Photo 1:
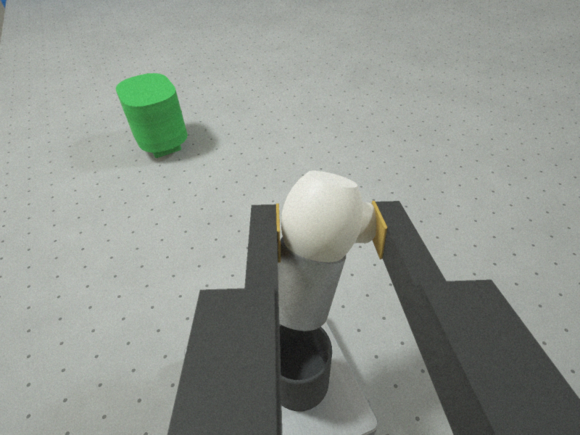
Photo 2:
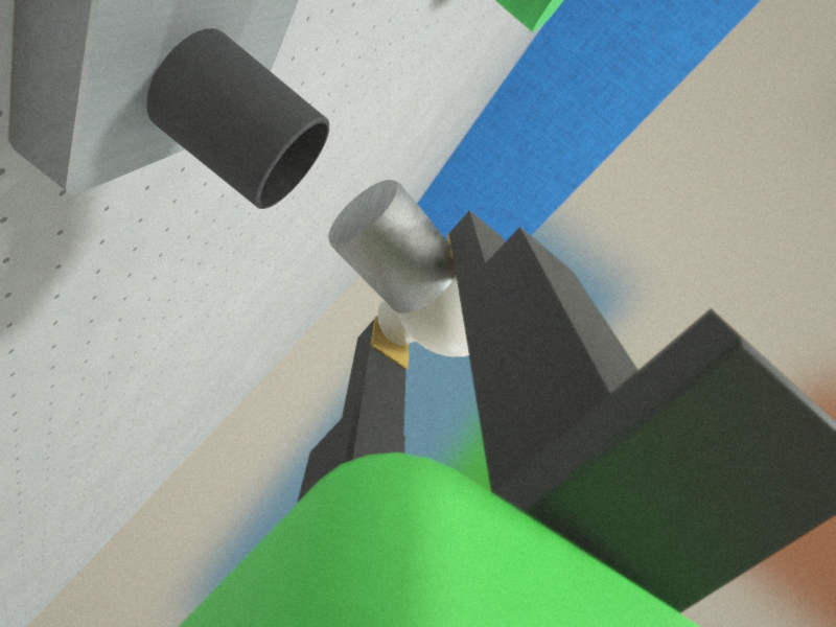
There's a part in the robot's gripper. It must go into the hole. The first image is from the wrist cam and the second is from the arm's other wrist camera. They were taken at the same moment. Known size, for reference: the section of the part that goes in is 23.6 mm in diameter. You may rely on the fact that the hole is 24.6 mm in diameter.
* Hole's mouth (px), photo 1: (297, 348)
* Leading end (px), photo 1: (295, 311)
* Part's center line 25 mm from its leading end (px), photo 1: (312, 251)
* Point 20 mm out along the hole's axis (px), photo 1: (297, 323)
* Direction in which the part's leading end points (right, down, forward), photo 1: [-0.23, 0.92, 0.33]
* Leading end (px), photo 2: (362, 211)
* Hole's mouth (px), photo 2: (294, 165)
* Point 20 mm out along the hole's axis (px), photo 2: (359, 218)
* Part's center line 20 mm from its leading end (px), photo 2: (409, 263)
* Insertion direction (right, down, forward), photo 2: [-0.78, -0.63, -0.05]
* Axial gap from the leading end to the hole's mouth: 18.5 mm
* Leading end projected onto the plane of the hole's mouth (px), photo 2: (304, 163)
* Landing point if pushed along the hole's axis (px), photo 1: (296, 335)

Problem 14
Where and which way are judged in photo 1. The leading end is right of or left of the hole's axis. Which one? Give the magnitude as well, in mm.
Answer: 0.3 mm left

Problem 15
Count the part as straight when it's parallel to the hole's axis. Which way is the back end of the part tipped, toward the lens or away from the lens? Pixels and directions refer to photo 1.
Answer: Away from the lens

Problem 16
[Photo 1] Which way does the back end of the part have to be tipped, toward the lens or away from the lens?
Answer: Toward the lens

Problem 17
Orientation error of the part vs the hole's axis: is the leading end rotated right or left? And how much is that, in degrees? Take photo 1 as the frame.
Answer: 15.4° left

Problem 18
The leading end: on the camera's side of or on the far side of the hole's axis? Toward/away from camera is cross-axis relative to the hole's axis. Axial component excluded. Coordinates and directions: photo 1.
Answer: Far side

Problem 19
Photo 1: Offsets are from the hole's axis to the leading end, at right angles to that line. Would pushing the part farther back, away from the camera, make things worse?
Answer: Yes
